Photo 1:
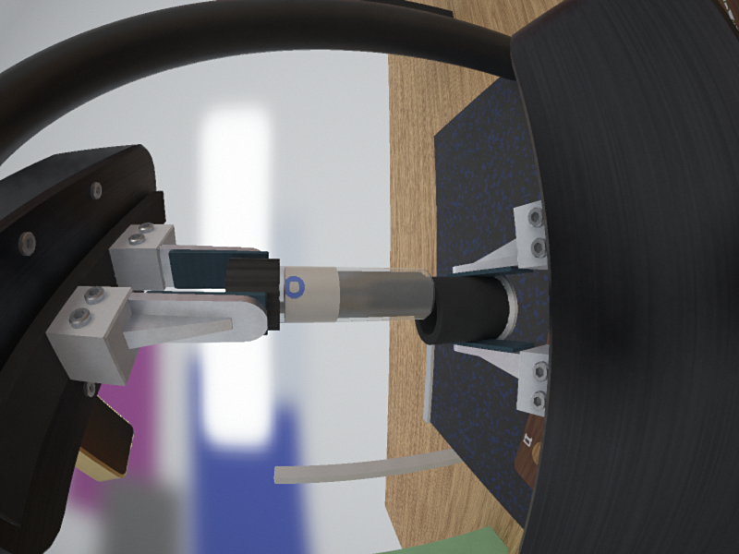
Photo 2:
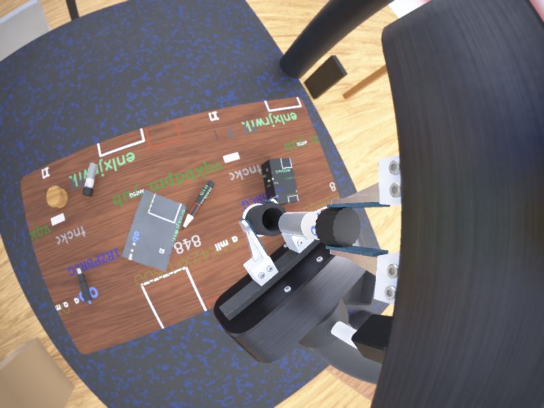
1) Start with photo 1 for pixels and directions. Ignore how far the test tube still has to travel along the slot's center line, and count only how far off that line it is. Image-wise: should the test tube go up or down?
Down
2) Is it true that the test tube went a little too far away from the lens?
No
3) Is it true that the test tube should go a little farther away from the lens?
Yes
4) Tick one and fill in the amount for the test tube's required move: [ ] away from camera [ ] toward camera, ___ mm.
Away from camera, 7.2 mm
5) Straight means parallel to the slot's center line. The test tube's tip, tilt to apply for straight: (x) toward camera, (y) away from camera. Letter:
x
